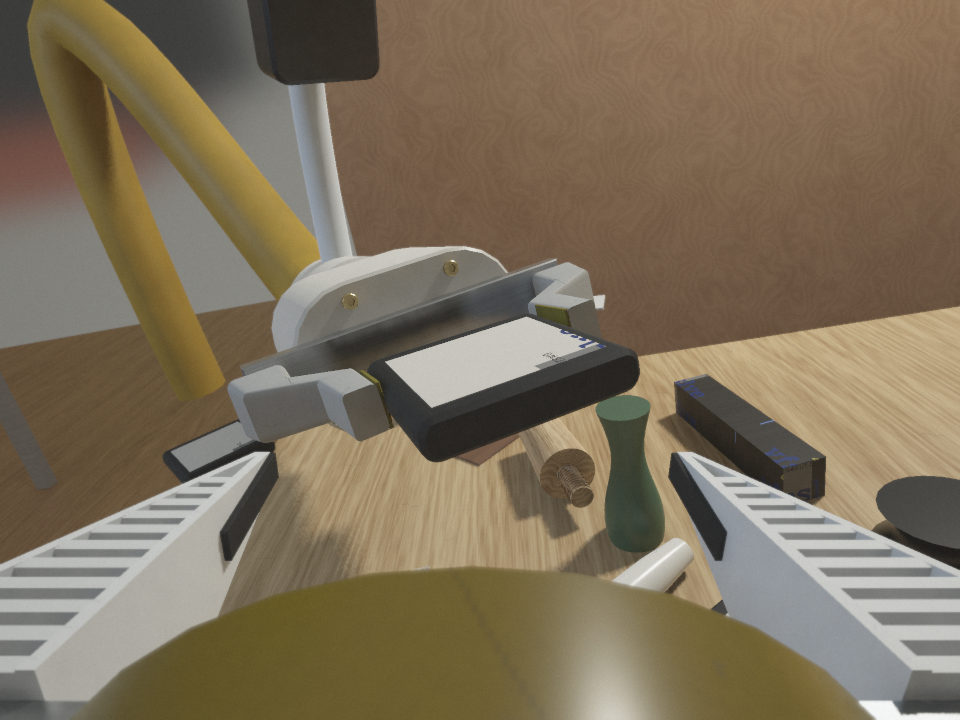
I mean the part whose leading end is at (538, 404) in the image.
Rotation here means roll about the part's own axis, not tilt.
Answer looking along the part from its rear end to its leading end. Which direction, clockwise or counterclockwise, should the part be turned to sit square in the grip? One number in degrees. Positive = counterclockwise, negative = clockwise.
-2
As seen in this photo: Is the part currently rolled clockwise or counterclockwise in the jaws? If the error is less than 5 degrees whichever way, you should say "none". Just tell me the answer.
none
